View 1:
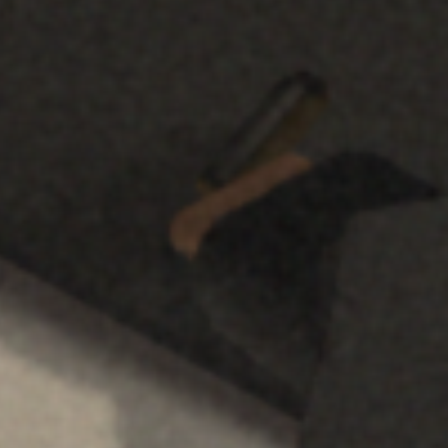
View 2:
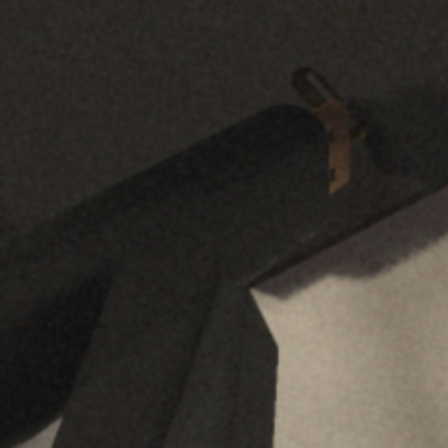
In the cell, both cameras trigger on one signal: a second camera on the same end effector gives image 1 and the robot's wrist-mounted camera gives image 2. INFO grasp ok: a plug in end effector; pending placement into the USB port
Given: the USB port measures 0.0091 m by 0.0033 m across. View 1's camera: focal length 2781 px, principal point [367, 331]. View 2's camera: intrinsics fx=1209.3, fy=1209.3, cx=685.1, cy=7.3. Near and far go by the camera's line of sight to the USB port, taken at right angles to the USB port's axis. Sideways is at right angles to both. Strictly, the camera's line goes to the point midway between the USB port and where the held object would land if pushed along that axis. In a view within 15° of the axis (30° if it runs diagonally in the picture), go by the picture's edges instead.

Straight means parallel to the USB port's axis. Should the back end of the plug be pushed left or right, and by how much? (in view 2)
Right, 16°

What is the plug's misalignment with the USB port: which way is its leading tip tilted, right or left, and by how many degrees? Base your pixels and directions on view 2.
Right, 16 degrees

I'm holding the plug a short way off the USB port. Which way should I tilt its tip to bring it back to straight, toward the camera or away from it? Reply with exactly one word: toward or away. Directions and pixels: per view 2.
toward

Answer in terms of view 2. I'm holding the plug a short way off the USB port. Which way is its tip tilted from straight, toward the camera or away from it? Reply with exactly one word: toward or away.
away

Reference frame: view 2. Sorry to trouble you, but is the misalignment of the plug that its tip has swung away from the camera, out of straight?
Yes

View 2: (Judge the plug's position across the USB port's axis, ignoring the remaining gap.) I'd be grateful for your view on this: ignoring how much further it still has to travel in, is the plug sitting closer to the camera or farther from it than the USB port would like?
farther

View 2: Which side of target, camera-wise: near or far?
Far.

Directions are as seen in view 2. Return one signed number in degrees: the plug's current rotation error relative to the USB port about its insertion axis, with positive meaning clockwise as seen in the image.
33

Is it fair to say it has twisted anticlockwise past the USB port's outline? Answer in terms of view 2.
No

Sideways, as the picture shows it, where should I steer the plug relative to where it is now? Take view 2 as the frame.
Further left

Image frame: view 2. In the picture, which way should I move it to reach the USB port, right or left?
left
